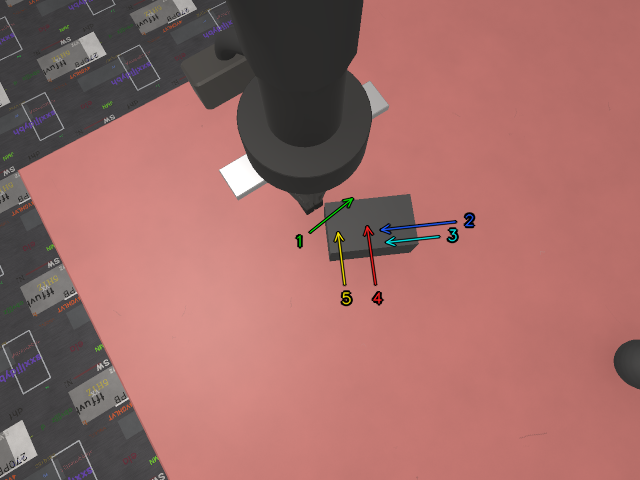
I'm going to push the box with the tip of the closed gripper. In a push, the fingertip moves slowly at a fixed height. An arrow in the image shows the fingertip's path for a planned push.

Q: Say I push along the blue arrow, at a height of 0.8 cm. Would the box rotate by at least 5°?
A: No.
